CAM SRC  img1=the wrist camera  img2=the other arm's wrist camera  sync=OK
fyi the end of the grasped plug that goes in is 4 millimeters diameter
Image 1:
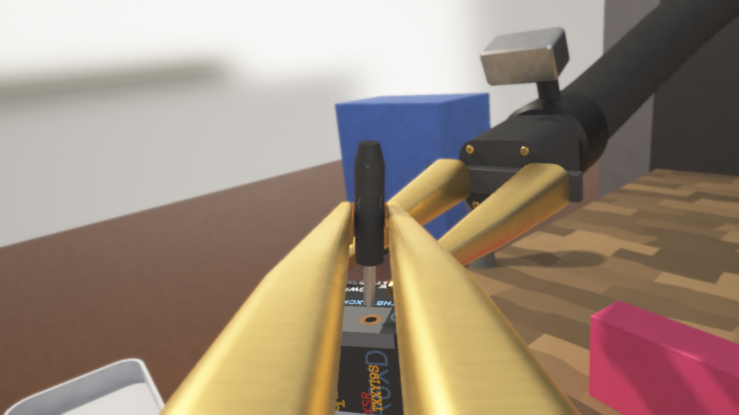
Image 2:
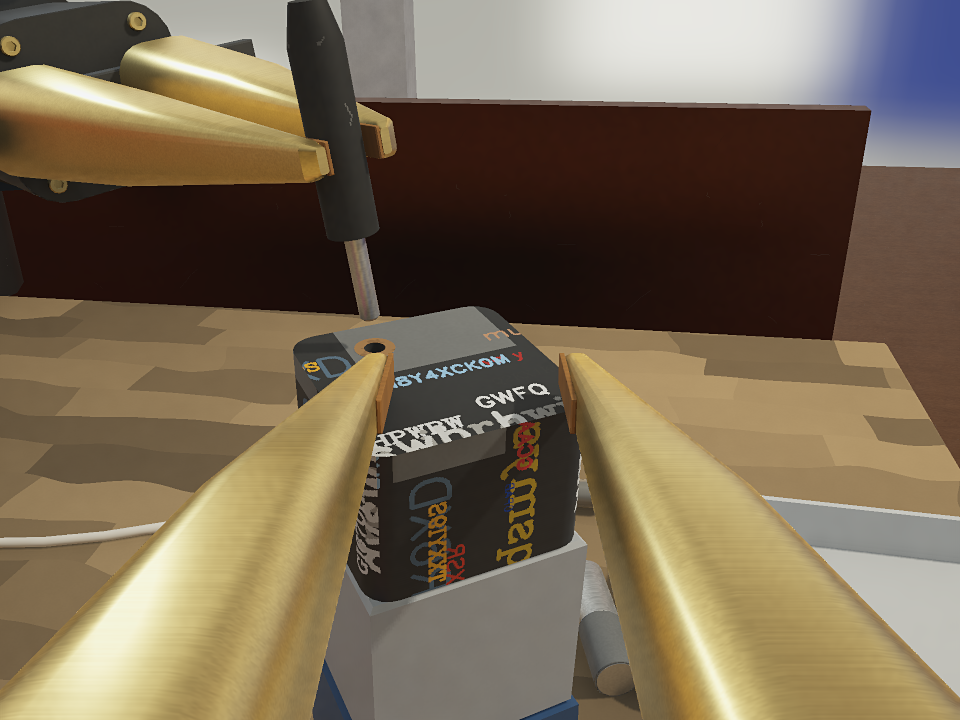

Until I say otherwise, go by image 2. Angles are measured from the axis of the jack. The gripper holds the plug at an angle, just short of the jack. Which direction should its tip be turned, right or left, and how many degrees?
Left, 8 degrees
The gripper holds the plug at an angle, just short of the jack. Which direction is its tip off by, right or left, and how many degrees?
Right, 8 degrees
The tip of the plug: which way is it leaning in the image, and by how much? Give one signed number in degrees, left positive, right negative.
-8°
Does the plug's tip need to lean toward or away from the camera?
It needs to lean away from the camera.
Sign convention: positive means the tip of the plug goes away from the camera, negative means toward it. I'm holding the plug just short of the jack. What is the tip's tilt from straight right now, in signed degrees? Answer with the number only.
-3
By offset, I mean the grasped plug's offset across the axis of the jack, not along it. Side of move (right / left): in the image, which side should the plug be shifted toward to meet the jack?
Right
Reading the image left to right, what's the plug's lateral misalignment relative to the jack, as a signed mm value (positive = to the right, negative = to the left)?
-0.6 mm
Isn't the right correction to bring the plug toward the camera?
Yes
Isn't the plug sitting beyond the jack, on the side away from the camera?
Yes
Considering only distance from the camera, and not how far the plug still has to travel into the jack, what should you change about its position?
Move it closer to the camera
